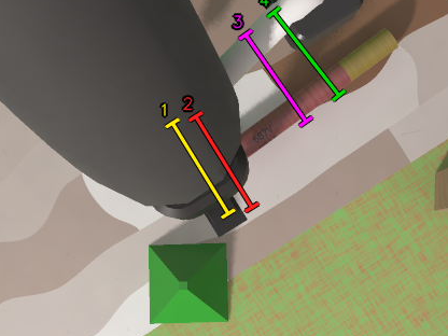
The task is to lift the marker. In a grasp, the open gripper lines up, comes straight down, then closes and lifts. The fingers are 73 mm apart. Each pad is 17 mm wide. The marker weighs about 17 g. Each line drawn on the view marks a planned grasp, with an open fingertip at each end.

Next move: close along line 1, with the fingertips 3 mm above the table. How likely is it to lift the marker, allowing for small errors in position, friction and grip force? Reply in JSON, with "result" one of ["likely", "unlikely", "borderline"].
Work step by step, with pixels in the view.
Open fingertips: (172, 123) and (228, 213)
Way in: clear.
Between the pads: nothing. They close 9 mm to the side of it.
Answer: {"result": "unlikely"}
